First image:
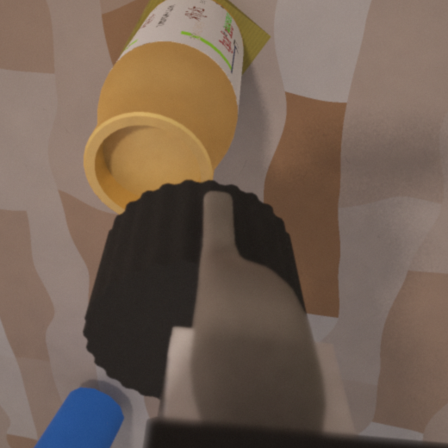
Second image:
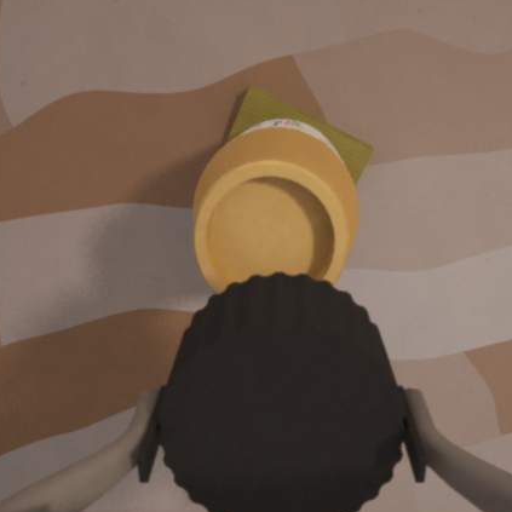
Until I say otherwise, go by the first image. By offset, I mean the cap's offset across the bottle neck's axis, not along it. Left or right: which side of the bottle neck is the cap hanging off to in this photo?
right

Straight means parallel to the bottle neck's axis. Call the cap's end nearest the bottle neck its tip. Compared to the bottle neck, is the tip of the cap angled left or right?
Left.

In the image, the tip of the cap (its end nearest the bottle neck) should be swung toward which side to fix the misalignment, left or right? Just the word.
right

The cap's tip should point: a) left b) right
b

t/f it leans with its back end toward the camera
true

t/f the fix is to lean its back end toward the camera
false

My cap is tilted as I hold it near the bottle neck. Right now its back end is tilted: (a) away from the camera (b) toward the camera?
b

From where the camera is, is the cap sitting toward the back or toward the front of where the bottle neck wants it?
front
